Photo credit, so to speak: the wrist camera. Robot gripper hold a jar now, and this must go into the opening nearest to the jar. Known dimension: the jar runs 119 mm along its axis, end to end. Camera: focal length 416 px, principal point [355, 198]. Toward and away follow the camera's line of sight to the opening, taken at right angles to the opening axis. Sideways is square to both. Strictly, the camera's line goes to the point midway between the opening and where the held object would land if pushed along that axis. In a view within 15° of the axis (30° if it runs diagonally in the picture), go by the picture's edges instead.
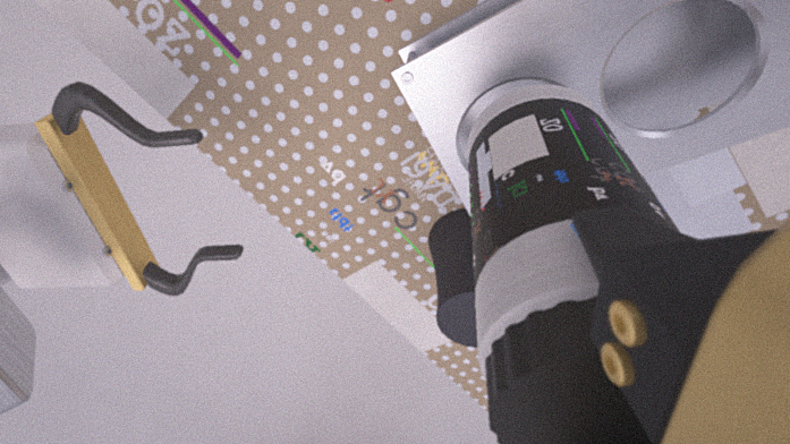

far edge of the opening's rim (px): [537, 184]

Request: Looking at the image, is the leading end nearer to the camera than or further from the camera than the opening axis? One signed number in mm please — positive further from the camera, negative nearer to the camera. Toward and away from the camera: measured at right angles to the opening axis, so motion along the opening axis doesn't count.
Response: -10.6

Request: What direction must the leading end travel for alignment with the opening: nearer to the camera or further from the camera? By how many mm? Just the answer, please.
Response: further, 10.6 mm
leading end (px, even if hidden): [531, 143]
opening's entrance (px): [519, 138]

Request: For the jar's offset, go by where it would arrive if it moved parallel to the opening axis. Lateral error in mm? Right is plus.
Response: 4.1 mm

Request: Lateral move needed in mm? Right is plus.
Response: -4.1 mm
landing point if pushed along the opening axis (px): [521, 116]
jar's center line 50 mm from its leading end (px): [554, 215]
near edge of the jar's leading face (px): [513, 93]
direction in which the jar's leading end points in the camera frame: [0.19, -0.57, 0.80]

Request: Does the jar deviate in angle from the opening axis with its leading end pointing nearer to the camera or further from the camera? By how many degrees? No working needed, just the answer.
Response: nearer, 1.1 degrees
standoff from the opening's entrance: 28.9 mm
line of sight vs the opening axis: 27.2 degrees
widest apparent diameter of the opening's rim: 126 px
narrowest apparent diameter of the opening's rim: 103 px

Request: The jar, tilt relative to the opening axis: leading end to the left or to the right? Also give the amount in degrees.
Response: right, 1.9 degrees
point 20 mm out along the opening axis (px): [526, 157]
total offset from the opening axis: 11.4 mm
